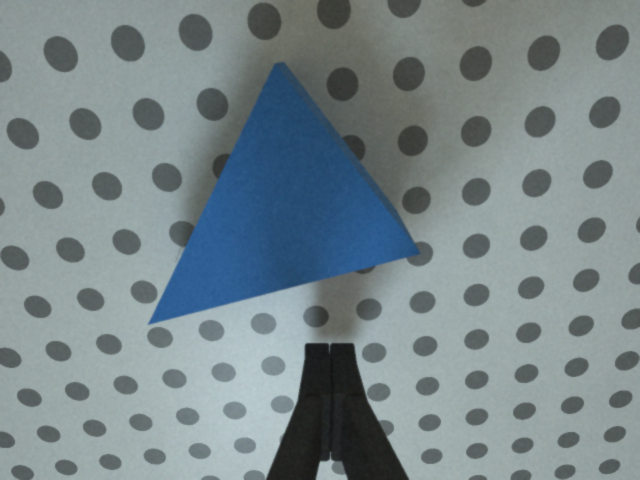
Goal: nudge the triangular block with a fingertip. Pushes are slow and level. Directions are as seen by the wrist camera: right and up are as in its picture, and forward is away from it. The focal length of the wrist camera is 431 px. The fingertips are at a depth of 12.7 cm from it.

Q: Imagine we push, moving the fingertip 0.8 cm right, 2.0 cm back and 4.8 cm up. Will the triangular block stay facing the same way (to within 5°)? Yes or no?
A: No

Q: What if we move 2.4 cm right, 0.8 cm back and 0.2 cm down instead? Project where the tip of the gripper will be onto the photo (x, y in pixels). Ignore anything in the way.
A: [416, 392]

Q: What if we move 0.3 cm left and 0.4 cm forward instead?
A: [317, 371]
